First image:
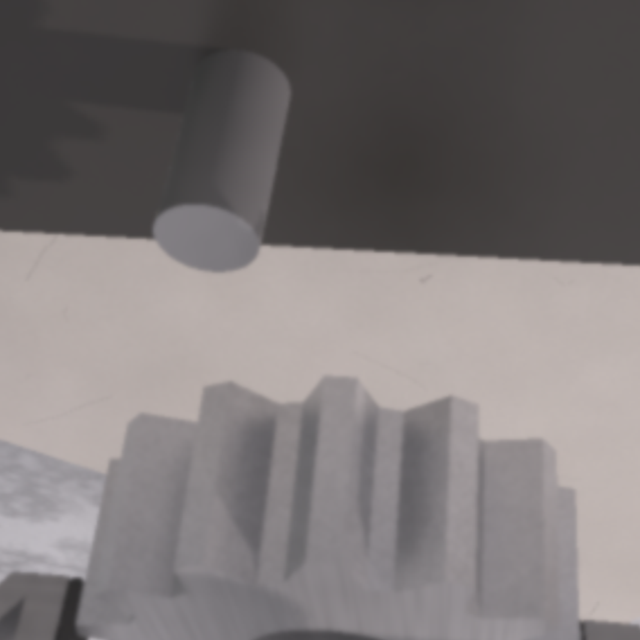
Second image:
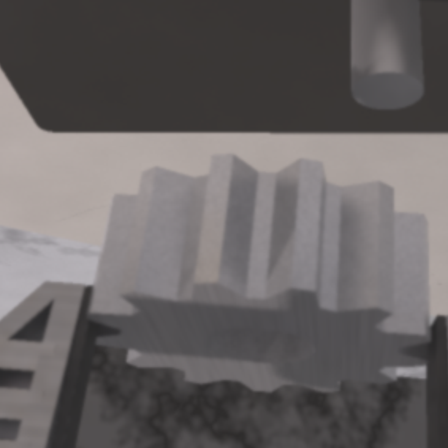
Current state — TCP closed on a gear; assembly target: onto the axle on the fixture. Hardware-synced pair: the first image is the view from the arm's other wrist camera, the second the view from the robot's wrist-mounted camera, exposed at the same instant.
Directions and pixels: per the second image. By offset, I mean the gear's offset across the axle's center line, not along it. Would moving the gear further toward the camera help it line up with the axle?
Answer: No

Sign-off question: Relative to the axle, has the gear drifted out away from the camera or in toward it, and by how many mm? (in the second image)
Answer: In toward the camera, 4.2 mm

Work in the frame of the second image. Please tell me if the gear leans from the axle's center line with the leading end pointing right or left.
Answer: right

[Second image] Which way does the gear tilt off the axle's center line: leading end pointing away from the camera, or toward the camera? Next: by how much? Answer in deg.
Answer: 2° away

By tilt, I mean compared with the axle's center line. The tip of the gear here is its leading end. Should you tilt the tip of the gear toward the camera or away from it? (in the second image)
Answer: toward
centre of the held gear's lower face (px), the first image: (342, 491)
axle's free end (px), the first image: (206, 239)
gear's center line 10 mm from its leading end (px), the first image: (332, 601)
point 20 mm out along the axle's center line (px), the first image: (166, 415)
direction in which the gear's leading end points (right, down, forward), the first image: [0.06, -0.84, 0.54]
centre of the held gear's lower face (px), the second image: (269, 232)
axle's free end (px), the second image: (387, 91)
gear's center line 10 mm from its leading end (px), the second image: (262, 308)
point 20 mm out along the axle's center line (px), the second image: (391, 218)
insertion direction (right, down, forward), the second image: [0.02, -0.86, 0.51]
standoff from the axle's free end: 23.9 mm
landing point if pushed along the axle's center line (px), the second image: (277, 75)
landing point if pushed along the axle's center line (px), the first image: (370, 276)

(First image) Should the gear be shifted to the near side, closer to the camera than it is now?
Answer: Yes

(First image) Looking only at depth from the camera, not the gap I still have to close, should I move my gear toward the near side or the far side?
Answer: Toward the near side.
